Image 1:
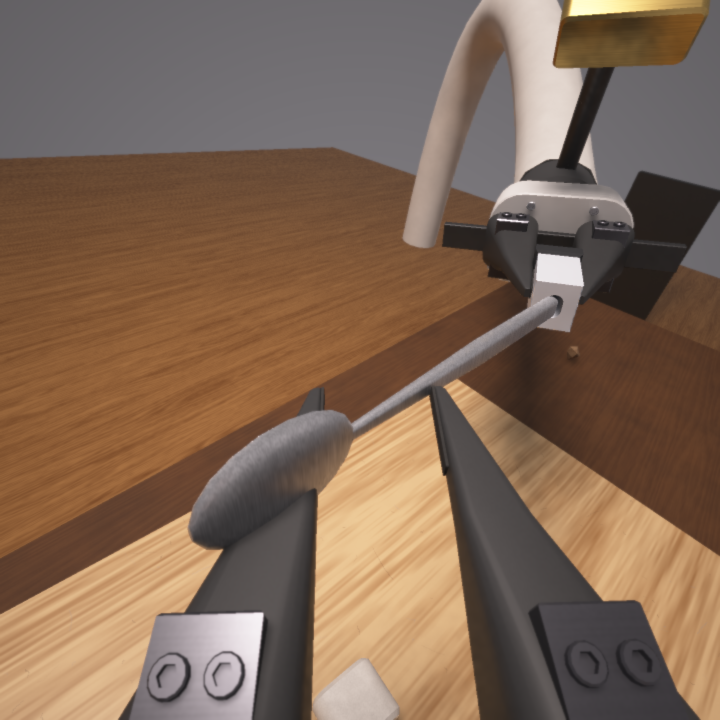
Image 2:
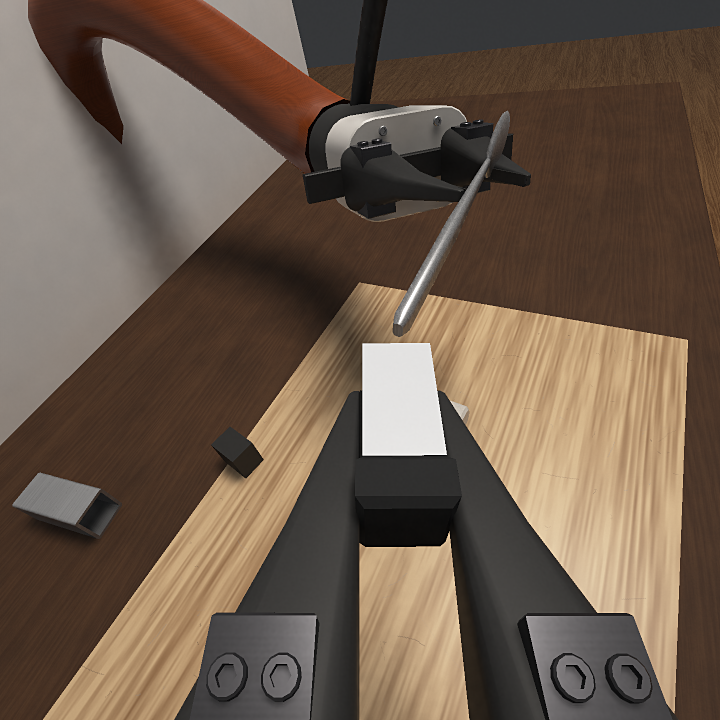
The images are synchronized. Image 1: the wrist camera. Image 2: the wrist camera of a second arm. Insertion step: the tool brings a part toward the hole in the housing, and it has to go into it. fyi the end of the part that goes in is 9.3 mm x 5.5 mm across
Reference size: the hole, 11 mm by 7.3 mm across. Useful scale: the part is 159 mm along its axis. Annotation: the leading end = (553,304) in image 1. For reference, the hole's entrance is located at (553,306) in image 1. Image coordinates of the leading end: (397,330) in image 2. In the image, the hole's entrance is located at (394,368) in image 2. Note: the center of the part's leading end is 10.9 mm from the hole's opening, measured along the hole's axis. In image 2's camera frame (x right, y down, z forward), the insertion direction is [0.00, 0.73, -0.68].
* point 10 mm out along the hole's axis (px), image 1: (553,316)
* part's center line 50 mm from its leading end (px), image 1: (491,343)
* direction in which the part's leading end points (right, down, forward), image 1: [0.70, -0.35, 0.62]
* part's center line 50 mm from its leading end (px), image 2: (445,241)
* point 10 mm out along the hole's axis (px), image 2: (392,345)
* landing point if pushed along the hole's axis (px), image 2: (399,355)
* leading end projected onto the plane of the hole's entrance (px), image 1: (553,294)
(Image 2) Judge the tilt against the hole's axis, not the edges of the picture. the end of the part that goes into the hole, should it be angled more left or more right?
right
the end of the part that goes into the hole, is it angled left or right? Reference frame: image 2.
left
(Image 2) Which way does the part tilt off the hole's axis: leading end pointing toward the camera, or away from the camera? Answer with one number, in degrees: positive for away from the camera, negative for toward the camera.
+1
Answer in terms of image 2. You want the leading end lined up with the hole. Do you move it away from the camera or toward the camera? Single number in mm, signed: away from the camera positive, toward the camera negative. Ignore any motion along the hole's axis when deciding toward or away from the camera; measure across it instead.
+6
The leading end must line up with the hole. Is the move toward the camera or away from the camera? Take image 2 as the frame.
away
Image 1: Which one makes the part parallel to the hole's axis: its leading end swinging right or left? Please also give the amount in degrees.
left, 23°
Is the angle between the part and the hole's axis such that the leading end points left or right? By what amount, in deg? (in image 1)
right, 23°
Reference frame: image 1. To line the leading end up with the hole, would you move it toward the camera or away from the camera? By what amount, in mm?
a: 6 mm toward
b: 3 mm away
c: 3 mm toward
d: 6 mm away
d
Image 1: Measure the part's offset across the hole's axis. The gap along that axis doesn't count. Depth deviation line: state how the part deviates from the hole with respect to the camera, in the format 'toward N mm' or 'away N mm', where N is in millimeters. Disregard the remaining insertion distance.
toward 6 mm
